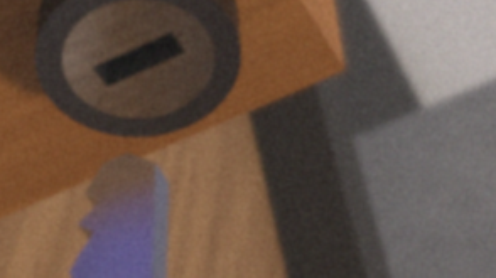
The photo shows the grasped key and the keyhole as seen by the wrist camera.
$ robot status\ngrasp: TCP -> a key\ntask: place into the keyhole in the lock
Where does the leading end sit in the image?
(121, 167)
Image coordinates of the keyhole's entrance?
(138, 59)
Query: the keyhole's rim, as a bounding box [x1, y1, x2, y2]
[92, 31, 185, 87]
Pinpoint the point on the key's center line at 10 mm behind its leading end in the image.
(116, 248)
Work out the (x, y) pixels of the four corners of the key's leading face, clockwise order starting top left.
(102, 163), (127, 152), (140, 172), (116, 183)
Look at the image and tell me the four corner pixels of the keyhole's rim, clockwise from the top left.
(92, 66), (171, 31), (185, 52), (107, 87)
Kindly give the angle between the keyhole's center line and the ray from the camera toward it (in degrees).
39
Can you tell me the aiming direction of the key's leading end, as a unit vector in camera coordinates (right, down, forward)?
[-0.06, -0.43, 0.90]
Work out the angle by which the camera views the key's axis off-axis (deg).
37
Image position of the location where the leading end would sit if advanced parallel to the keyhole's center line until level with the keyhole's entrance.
(123, 56)
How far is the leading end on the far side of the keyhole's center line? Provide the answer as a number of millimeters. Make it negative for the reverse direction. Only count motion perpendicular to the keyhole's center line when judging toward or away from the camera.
-0.3
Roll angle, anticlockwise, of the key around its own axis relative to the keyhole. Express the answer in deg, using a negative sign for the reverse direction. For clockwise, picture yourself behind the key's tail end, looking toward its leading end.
-1
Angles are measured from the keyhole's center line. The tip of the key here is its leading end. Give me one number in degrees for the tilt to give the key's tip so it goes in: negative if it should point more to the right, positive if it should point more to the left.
+2°
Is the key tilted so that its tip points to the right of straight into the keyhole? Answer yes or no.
yes
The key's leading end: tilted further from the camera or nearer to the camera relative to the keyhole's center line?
further
